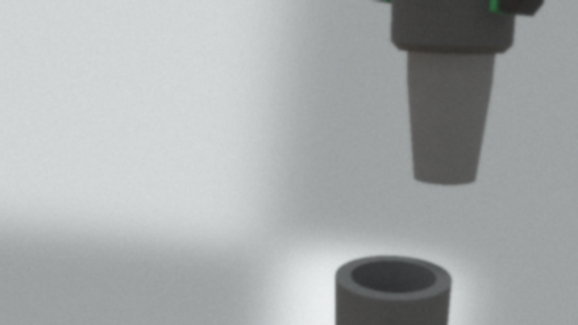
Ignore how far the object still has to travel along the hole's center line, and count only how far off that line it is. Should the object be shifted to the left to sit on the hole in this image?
Yes

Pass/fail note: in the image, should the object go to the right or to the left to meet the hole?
To the left

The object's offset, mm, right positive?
6.2 mm

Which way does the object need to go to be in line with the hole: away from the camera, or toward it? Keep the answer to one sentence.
It needs to go toward the camera.

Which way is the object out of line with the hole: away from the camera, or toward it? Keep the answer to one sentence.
It is out of line away from the camera.

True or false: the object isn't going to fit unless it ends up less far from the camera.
True

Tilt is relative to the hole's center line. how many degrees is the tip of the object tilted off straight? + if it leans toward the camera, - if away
+3°
